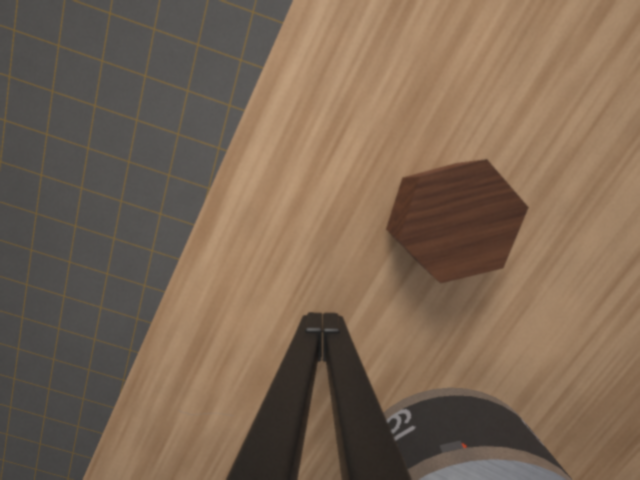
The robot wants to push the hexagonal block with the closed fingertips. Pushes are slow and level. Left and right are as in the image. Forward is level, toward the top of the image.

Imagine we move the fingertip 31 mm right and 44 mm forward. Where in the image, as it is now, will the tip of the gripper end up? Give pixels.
(403, 222)

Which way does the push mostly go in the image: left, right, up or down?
up

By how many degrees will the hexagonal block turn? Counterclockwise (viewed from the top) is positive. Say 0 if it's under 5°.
-16

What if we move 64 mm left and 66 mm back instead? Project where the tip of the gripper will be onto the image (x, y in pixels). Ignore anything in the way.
(186, 455)
